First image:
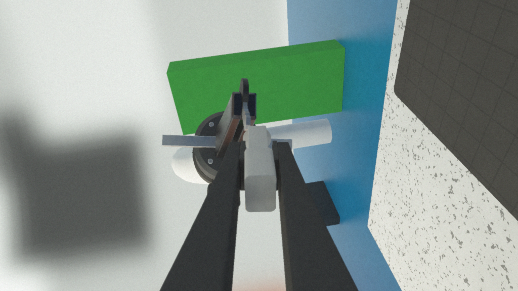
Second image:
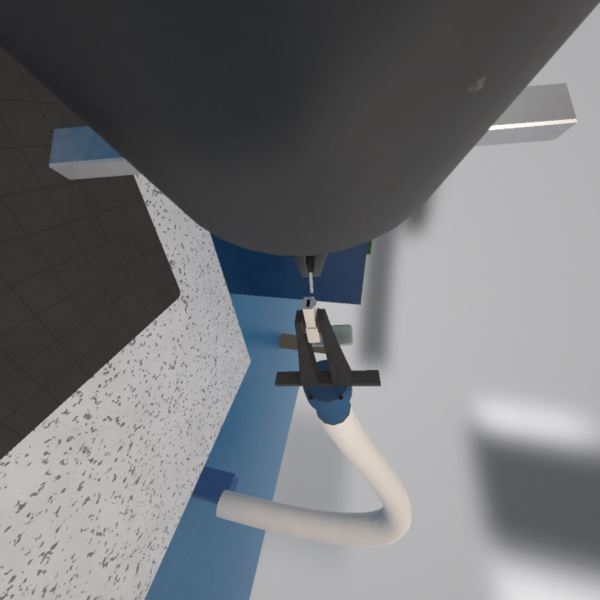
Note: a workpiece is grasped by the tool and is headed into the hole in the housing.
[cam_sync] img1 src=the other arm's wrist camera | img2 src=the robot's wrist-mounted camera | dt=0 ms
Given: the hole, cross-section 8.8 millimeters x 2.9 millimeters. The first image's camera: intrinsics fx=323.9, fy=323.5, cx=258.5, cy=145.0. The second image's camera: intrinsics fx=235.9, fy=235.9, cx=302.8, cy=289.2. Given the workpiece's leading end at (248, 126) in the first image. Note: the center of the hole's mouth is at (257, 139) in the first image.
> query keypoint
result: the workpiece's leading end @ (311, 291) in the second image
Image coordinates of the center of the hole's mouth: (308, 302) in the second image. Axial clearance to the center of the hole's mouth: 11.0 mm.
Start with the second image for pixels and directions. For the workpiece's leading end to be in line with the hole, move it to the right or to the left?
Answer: left
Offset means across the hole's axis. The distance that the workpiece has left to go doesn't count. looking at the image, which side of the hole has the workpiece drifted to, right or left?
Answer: right
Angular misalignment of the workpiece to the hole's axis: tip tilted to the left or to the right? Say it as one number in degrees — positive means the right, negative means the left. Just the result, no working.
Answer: -5
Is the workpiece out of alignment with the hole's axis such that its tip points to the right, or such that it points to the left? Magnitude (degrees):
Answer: 5° left
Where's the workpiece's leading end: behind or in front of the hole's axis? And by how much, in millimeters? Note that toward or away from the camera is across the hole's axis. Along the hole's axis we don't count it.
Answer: 0.5 mm behind
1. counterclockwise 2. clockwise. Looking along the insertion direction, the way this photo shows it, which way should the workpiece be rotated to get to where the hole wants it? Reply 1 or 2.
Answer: 2
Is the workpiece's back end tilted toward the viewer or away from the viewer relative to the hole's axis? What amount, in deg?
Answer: 2° away
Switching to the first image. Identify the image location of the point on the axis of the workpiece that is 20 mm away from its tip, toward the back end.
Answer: (244, 109)
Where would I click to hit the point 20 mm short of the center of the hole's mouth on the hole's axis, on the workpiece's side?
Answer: (255, 121)
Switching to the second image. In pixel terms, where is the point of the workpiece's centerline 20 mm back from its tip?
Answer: (310, 271)
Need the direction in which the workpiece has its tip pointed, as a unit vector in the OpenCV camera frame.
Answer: [0.07, 0.79, 0.61]
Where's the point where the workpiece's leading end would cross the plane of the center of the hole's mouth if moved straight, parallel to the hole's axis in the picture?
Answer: (313, 301)
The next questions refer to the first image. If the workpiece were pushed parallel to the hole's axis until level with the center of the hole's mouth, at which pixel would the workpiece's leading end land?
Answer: (248, 136)
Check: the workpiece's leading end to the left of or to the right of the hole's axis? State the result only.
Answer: left
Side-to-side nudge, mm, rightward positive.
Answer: 4.4 mm
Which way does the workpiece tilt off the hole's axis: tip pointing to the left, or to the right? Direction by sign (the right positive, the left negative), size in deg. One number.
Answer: 5
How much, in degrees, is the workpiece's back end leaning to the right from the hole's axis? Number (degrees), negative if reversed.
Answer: -5
